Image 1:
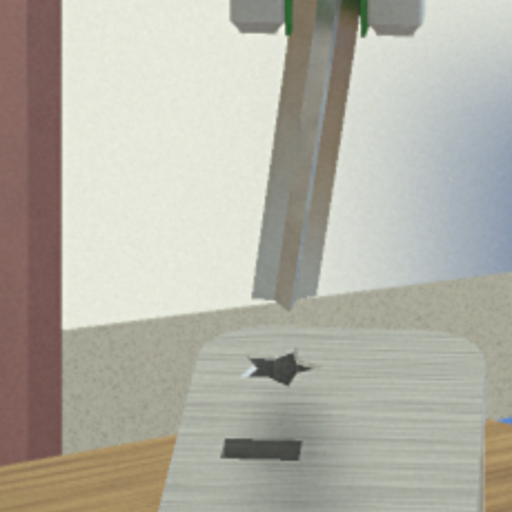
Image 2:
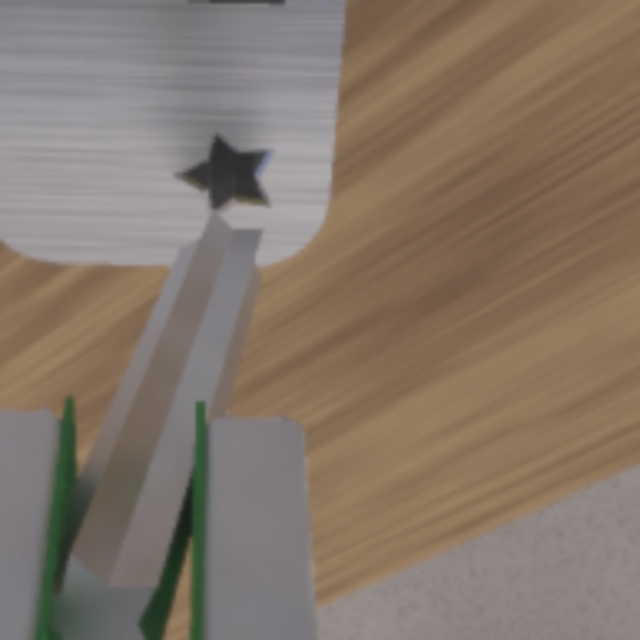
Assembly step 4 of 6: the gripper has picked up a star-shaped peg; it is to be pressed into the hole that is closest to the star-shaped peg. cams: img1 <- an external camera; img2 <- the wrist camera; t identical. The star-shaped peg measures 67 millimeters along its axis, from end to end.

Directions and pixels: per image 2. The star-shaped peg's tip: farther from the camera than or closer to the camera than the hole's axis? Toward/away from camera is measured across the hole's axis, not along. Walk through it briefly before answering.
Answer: Image 2: tip at (225, 251), hole at (228, 176)
Image 1: tip at (281, 290), hole at (278, 365)
Let g be the gap along the axis, d the offset away from image 2's camera, and s the offset to the right in image 2
s ≈ -0.5 mm
In image 2 it looks 8.6 mm out along the axis: 0.46 g + 0.89 d = 8.6
In image 1 it looks 11.2 mm out along the axis: 0.88 g + 0.47 d + 0.02 s = 11.2
Solving: g = 10.5 mm, d = 4.3 mm
=> farther
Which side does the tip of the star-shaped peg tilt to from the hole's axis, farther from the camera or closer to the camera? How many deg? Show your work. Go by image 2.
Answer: Tip at (225, 251)
50 mm back along its center line: (142, 486)
If it were straight, that would be at (232, 561)
The difference has a component of 67.3 px closer to the camera
At about 9.41 px/mm, that's 67.3 / 9.41 = 7.2 mm
Its rear end leans asin(7.2 / 50) = 8° that way, so its tip points farther from the camera
=> farther, 8 deg
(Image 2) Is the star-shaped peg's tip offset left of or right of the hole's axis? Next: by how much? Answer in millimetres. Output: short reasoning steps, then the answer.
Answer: Tip at (225, 251), hole at (228, 176)
Gap along the axis ≈ 10.5 mm
Pushed straight in, it lands at (225, 207)
Its miss has a component of 4.3 px left
Scale that way ≈ 8.15 px/mm
Offset = 4.3 / 8.15 = 0.5 mm
=> left, 0.5 mm
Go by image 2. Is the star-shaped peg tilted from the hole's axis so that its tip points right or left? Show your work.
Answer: Tip at (225, 251)
50 mm back along its center line: (142, 486)
If it were straight, that would be at (232, 561)
The difference has a component of 87.5 px left
At about 12.24 px/mm, that's 87.5 / 12.24 = 7.1 mm
Its rear end leans asin(7.1 / 50) = 8° that way, so its tip points right
=> right
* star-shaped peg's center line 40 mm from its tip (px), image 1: (314, 63)
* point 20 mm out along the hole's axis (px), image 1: (275, 246)
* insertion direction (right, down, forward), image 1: [0.01, 0.91, 0.41]
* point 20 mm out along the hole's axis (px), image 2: (230, 262)
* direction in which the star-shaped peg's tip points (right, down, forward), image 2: [0.17, -0.32, 0.93]
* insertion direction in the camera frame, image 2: [0.02, -0.45, 0.89]
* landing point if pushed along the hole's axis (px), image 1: (282, 352)
